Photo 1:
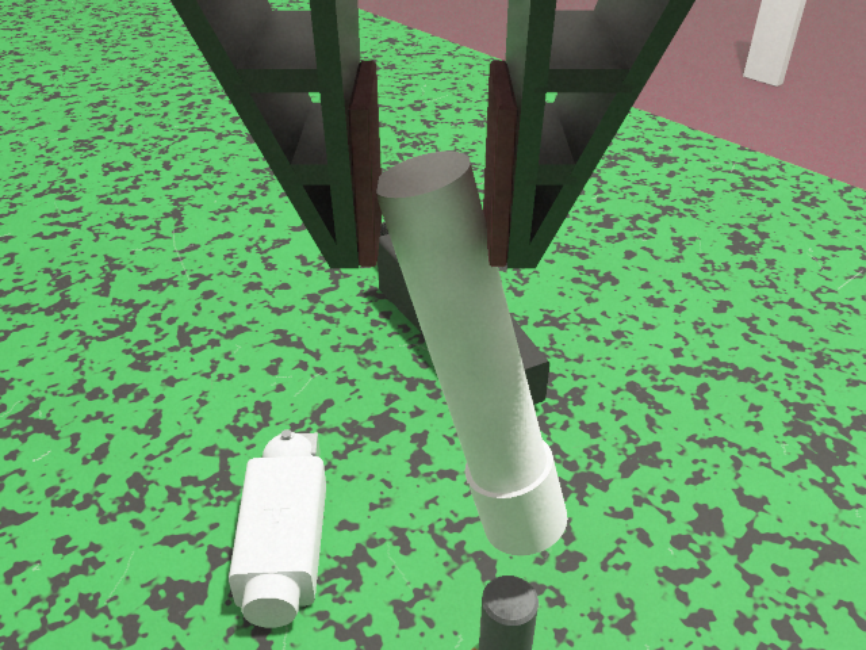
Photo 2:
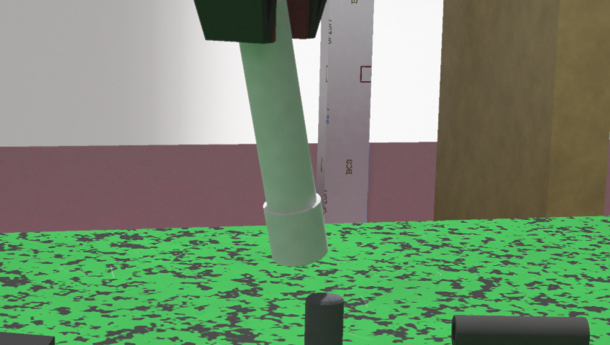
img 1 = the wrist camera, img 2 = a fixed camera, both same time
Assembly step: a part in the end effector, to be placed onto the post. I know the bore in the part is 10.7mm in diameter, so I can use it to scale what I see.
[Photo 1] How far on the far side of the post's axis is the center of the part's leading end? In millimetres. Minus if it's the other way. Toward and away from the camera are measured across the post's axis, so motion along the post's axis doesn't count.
9.5
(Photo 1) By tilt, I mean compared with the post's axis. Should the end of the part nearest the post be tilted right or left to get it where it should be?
left
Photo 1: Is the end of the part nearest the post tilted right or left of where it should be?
right
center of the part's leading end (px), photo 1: (525, 521)
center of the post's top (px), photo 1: (510, 597)
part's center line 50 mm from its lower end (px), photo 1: (459, 300)
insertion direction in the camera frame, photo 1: [0.00, 0.80, 0.61]
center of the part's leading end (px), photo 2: (300, 253)
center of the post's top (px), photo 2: (324, 297)
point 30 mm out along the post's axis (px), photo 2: (327, 186)
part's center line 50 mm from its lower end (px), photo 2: (271, 79)
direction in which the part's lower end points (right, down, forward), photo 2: [0.14, 0.92, 0.38]
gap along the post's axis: 10.1 mm
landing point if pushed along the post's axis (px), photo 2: (299, 289)
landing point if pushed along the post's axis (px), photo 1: (521, 555)
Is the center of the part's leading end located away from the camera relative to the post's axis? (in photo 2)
yes
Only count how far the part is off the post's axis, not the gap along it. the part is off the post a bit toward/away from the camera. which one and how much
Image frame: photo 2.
away, 6.7 mm
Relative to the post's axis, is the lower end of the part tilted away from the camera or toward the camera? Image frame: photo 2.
away
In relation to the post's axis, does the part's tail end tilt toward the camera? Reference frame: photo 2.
yes
